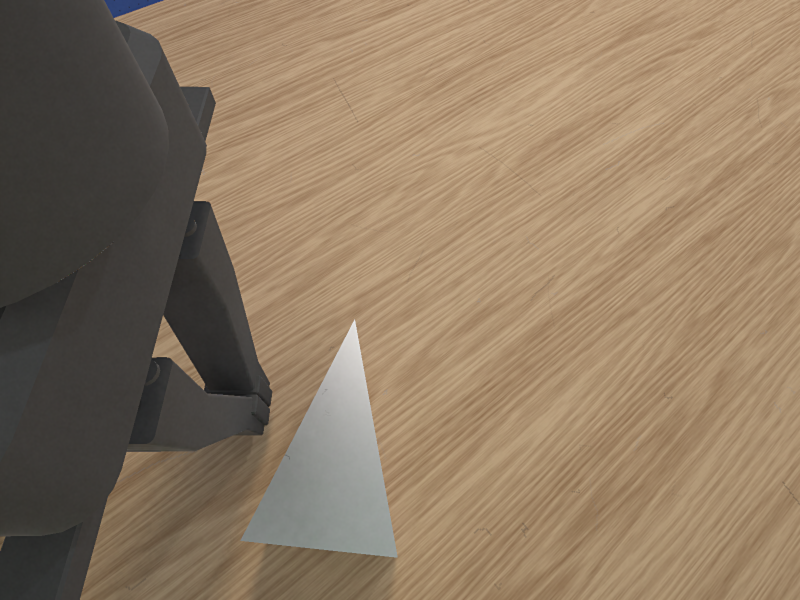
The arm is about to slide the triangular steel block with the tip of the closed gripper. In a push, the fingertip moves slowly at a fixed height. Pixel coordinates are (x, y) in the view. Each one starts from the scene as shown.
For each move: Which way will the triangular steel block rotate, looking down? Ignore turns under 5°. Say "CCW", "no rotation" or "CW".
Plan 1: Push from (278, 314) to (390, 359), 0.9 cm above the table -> CW
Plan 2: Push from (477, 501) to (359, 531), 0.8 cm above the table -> CW
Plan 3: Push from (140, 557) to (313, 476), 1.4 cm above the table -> CCW
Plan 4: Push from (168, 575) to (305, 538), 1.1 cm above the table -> CCW
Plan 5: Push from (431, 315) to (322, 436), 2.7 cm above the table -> CCW
